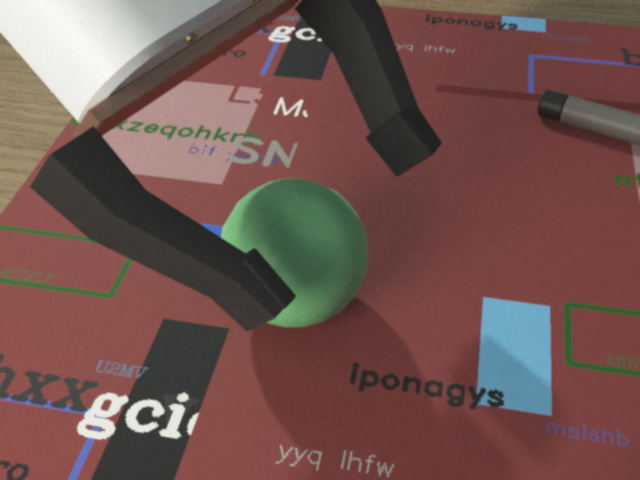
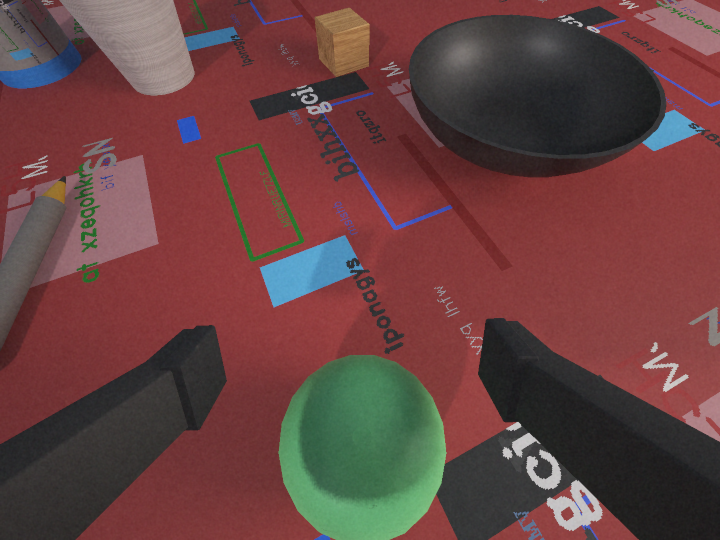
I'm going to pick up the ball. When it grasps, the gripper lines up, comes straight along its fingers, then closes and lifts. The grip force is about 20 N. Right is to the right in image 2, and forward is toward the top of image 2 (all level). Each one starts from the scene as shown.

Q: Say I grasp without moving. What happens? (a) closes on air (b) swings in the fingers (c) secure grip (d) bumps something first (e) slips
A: e

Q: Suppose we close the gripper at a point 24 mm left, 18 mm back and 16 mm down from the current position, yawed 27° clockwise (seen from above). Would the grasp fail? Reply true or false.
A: true

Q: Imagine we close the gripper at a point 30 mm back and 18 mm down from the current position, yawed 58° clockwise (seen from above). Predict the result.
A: It's held firmly, and lifts cleanly.

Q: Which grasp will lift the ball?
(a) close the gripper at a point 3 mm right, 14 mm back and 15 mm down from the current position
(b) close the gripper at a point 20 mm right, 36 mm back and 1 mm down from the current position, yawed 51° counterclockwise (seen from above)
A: (a)

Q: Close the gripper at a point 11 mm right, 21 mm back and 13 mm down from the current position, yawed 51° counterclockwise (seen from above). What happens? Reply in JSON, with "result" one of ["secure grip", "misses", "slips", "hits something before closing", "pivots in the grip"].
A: {"result": "secure grip"}

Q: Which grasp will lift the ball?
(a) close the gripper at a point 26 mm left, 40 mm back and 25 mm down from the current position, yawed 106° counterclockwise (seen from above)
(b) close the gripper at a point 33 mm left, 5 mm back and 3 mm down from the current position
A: (a)

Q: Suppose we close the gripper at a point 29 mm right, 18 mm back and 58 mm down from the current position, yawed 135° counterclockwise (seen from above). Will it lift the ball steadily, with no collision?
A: No

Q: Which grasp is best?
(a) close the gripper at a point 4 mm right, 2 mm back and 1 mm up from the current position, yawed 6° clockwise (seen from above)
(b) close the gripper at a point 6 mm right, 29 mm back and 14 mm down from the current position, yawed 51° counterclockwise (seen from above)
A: (b)

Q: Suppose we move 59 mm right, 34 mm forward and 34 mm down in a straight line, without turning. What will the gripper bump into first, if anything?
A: The ball

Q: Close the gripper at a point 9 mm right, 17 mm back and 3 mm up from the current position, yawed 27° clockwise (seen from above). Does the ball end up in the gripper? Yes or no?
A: No
